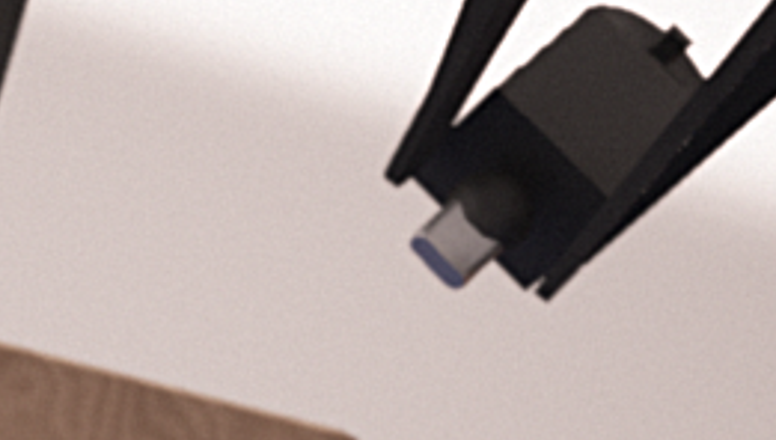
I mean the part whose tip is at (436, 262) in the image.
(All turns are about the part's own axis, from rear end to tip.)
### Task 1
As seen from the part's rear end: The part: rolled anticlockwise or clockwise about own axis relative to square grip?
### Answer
anticlockwise
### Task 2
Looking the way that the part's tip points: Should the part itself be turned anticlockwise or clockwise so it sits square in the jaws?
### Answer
clockwise
